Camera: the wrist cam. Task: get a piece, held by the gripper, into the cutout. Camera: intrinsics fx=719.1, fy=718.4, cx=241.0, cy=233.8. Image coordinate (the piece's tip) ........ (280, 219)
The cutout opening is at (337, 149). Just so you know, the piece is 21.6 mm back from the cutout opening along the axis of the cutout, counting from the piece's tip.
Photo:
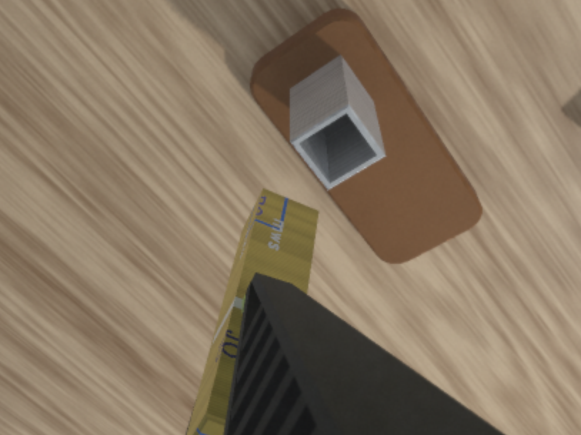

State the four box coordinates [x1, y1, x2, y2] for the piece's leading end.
[246, 189, 315, 247]

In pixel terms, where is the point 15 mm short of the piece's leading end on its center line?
(269, 271)

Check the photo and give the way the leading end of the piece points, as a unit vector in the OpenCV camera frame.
[0.17, -0.62, 0.77]

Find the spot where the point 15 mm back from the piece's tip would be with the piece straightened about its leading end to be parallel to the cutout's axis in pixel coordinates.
(278, 266)

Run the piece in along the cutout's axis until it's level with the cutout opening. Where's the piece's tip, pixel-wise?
(281, 164)

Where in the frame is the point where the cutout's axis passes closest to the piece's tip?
(343, 203)

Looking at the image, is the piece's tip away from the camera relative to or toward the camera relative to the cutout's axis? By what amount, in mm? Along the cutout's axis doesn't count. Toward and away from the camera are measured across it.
away, 2.9 mm

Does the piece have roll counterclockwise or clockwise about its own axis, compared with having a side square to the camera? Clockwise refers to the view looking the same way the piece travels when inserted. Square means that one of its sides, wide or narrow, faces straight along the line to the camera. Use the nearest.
clockwise

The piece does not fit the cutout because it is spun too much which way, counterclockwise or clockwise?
counterclockwise

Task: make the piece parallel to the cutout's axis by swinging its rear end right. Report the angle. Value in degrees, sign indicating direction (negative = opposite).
7
